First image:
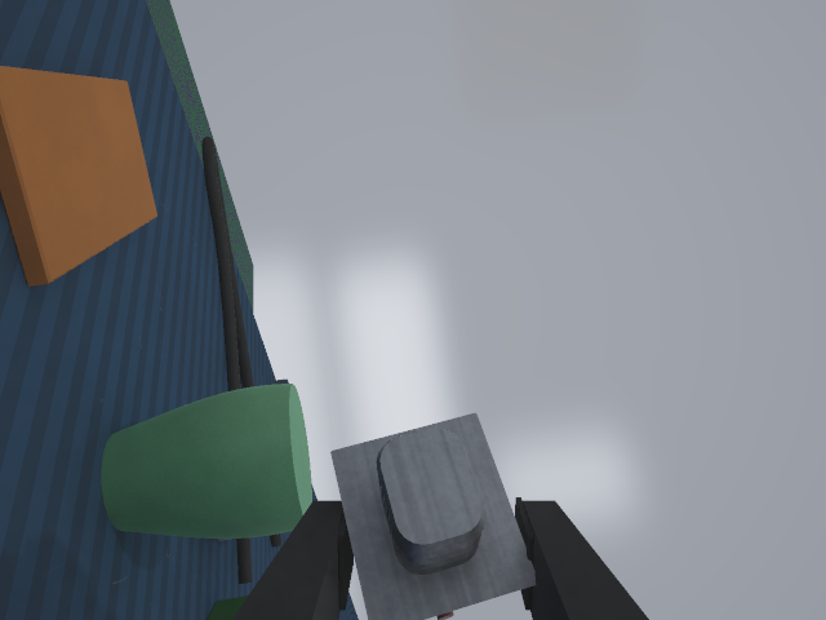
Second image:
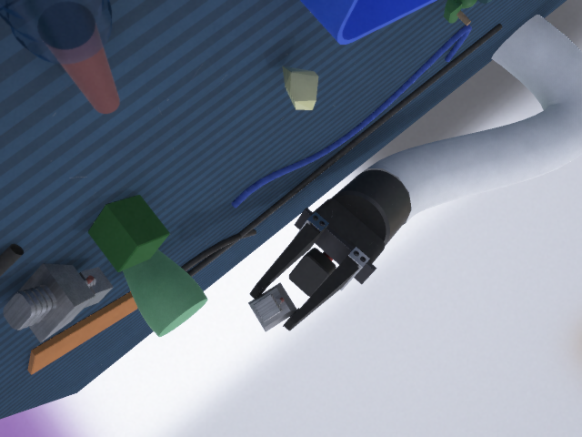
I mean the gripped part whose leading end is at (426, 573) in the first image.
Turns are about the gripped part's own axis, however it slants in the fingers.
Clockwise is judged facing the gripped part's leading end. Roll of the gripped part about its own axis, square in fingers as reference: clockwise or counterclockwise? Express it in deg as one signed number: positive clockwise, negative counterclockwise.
16
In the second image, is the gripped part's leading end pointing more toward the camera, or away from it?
toward
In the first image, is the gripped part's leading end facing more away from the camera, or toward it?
away
